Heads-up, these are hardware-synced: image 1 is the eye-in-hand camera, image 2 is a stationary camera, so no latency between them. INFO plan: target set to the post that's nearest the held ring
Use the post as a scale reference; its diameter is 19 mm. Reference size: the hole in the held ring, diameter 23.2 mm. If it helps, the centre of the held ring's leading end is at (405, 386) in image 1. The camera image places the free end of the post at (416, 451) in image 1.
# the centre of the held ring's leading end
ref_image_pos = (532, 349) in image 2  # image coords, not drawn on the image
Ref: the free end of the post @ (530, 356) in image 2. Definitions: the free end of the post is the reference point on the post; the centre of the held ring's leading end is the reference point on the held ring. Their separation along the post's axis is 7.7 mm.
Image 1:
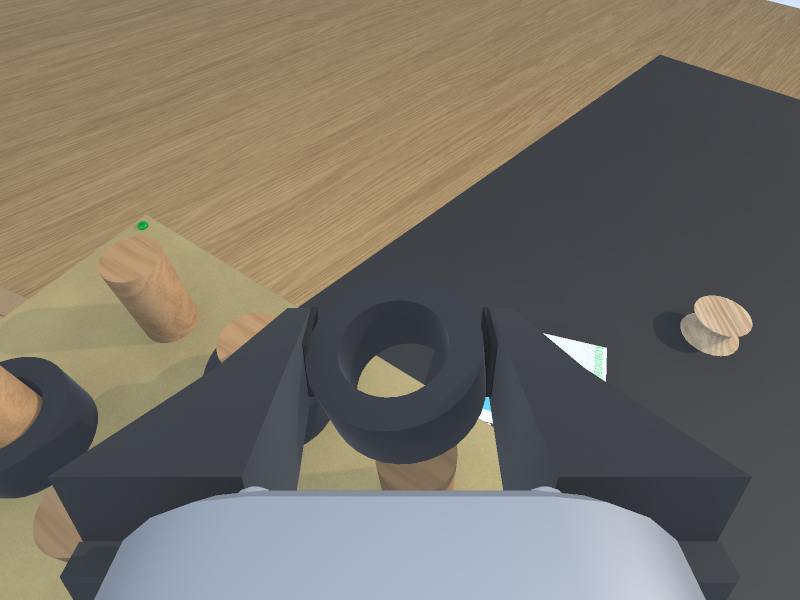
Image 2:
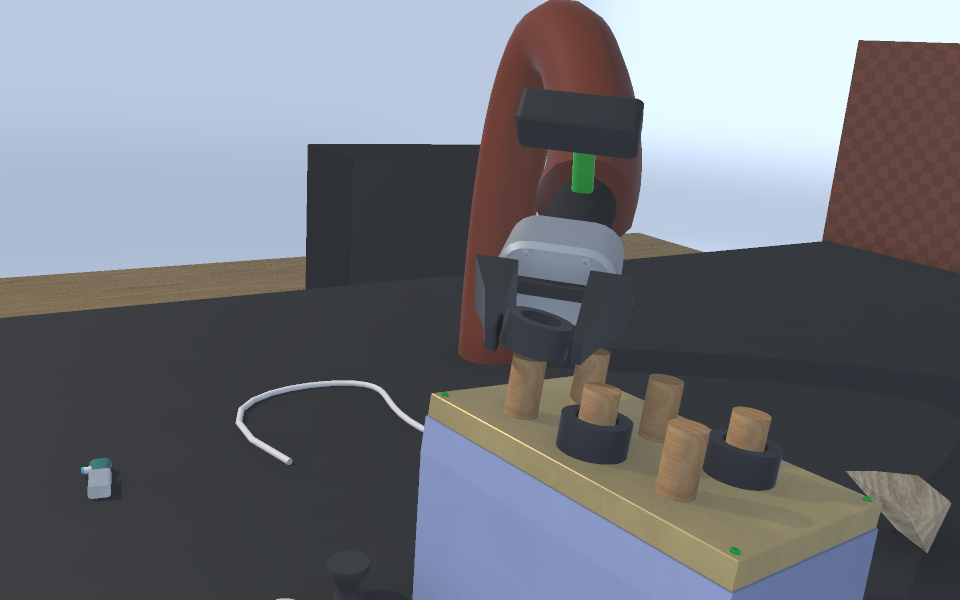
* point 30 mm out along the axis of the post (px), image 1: (413, 391)
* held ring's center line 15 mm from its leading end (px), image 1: (394, 352)
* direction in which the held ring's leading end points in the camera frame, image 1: [0.16, 0.60, 0.79]
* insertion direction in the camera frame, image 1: [0.04, 0.60, 0.80]
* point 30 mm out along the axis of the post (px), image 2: (539, 303)
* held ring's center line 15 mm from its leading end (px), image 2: (540, 322)
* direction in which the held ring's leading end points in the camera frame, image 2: [-0.26, 0.94, 0.23]
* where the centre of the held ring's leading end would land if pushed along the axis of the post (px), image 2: (529, 362)
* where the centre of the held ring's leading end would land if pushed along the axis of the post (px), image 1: (406, 400)

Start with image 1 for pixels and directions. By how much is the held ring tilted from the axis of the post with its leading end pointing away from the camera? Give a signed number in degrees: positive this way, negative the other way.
-1

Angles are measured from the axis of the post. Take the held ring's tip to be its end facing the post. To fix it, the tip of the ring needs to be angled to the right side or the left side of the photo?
It needs to be angled to the left side.

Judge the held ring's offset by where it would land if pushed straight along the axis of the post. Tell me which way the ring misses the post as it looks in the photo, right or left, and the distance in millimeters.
Left, 1 millimeter

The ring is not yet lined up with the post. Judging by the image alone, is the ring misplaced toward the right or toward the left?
Toward the left

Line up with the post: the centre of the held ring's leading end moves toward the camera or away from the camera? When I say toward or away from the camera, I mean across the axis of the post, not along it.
toward
